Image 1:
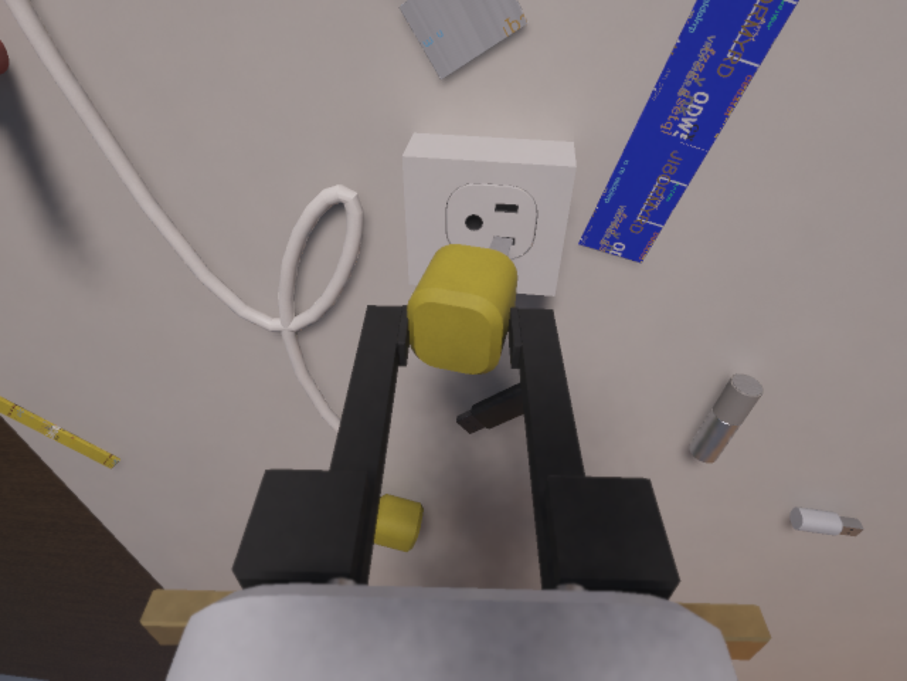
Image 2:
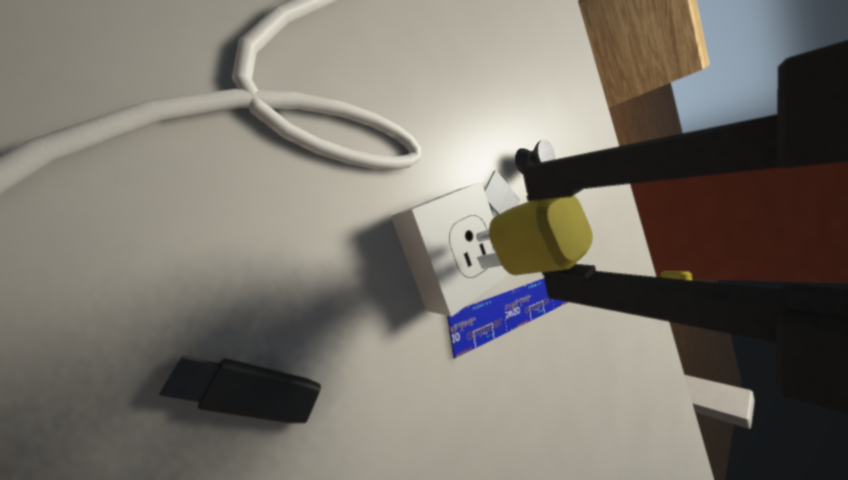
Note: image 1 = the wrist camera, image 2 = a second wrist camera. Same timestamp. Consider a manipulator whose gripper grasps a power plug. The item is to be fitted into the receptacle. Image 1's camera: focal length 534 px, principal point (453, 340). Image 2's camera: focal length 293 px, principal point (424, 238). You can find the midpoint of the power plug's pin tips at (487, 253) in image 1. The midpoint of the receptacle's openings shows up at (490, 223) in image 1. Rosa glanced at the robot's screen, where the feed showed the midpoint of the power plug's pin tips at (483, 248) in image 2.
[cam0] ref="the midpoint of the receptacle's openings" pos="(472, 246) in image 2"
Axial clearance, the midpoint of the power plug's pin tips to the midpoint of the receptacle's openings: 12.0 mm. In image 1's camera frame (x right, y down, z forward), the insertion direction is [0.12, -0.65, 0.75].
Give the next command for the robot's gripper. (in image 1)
Swing the power plug's rear end 8° to the right, pivoting on its tip. Shift the power plug 4.6 mm toward the viewer. Then slide it straight in.
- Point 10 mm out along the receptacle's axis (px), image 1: (488, 238)
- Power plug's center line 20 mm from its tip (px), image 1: (473, 286)
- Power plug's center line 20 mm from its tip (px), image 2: (515, 240)
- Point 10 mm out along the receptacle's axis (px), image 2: (486, 245)
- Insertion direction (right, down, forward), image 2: [-0.57, 0.08, 0.81]
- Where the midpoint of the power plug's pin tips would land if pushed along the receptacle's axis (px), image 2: (466, 249)
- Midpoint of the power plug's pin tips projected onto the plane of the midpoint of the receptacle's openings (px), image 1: (489, 235)

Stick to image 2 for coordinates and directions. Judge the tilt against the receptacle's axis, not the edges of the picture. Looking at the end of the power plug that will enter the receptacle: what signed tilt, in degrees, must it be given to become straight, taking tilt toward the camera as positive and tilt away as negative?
2°

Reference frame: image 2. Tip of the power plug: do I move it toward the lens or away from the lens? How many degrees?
Toward the lens, 2°

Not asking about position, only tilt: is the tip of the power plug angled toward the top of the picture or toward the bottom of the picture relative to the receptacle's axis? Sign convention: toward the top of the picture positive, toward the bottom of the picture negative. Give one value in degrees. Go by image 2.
-8

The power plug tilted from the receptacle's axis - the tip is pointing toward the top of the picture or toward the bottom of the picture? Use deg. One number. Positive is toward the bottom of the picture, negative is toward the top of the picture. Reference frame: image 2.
8
